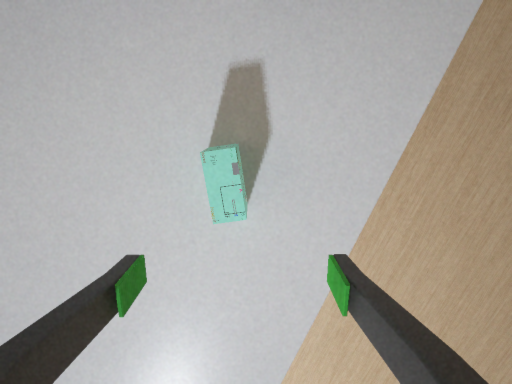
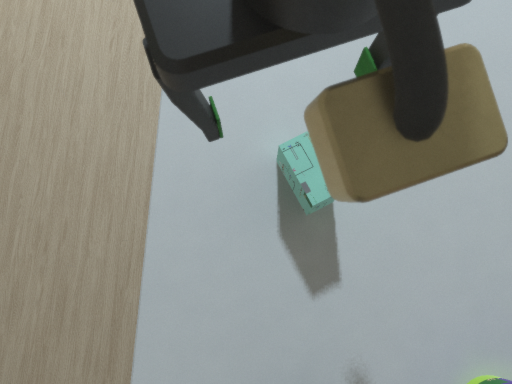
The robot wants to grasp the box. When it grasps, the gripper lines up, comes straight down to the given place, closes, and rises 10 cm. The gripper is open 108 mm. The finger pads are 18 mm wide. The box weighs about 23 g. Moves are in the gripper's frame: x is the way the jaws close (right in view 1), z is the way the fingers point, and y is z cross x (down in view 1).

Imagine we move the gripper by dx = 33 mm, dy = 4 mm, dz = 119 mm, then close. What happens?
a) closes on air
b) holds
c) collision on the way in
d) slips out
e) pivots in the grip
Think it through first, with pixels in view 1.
Open fingertips: (222, 212) and (329, 212)
Their height above the table: 13 mm
Way in: a finger hits the box at (218, 223).
Answer: c

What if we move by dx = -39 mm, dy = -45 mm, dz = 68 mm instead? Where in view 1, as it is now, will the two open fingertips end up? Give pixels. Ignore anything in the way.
(122, 172) and (259, 172)

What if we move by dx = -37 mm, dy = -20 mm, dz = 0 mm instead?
(78, 236) and (265, 236)

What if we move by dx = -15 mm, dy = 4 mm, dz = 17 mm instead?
(133, 260) and (297, 260)

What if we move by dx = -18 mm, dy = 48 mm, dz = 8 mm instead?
(130, 327) and (293, 326)

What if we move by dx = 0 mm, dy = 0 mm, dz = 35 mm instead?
(164, 243) and (315, 243)

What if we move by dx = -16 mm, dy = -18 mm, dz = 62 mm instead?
(152, 207) and (288, 207)

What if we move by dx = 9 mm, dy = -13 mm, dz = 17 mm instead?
(168, 236) and (335, 236)
